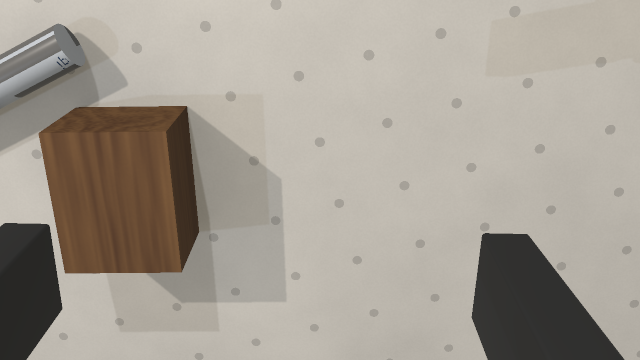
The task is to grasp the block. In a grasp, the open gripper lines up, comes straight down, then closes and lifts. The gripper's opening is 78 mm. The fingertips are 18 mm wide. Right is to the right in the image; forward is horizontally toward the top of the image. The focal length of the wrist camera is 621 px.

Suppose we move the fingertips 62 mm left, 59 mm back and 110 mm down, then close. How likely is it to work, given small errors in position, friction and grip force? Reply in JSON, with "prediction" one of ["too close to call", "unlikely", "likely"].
{"prediction": "too close to call"}

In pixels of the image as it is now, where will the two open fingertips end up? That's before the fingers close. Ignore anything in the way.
(35, 260) and (237, 265)

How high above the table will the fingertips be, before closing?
16 mm

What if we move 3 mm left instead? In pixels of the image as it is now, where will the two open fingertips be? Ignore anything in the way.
(41, 268) and (461, 277)

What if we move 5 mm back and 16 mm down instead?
(91, 252) and (457, 259)
